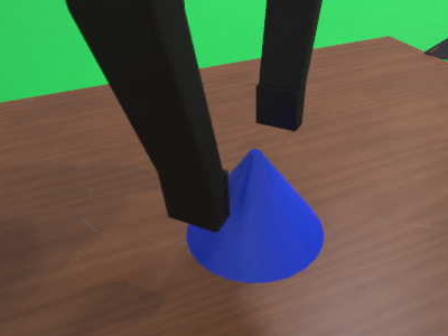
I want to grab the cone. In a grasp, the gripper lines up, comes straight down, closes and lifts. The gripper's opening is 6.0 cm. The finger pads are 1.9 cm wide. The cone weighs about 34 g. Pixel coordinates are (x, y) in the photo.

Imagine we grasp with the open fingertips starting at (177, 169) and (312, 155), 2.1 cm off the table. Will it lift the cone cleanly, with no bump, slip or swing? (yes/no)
no
